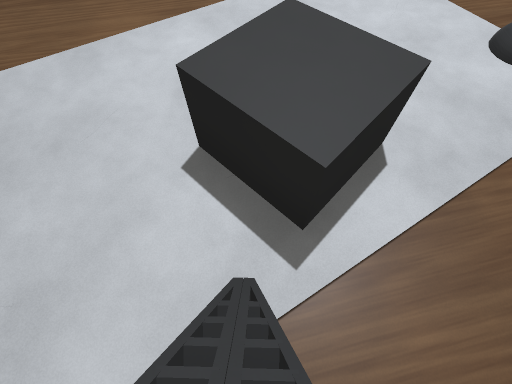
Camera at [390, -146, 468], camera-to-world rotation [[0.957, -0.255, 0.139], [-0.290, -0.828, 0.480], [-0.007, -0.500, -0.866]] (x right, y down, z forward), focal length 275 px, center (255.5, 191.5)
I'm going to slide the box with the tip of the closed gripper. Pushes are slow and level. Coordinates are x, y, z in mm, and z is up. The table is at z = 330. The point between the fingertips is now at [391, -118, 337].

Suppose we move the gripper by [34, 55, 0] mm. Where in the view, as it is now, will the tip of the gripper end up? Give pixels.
[275, 171]

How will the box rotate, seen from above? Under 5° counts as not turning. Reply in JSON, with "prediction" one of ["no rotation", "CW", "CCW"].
{"prediction": "no rotation"}

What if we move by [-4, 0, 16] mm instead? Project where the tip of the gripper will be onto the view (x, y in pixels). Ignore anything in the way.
[231, 277]

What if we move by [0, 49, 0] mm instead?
[219, 194]

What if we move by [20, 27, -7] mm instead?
[267, 225]
